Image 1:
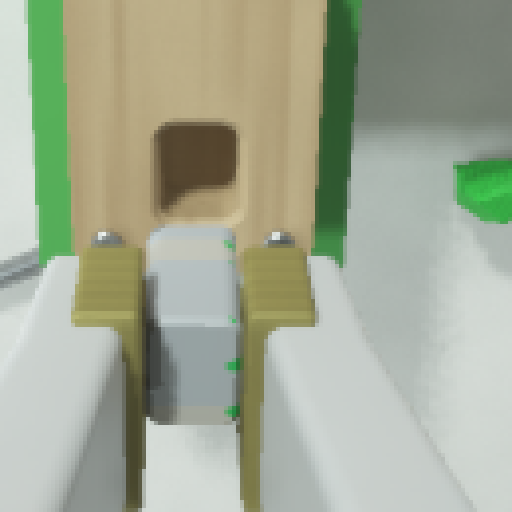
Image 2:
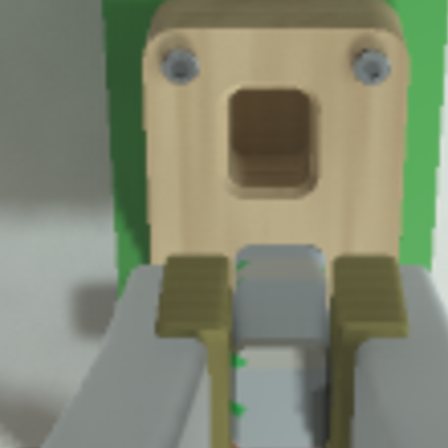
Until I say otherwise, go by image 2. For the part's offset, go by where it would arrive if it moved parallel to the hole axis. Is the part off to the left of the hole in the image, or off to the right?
It's off to the right.

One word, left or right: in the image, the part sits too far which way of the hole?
right

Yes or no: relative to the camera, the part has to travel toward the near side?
Yes

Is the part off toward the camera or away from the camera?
away from the camera
